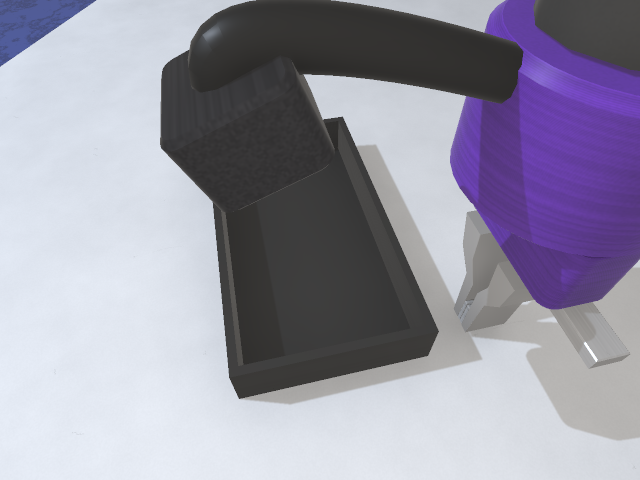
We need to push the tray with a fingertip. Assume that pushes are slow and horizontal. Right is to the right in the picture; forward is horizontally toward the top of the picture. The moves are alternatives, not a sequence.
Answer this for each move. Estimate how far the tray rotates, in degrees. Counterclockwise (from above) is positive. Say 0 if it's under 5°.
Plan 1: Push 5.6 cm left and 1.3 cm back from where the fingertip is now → -18
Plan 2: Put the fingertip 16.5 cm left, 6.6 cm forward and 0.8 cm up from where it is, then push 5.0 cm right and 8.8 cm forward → -21
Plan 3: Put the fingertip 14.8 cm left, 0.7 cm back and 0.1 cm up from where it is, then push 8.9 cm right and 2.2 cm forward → 38
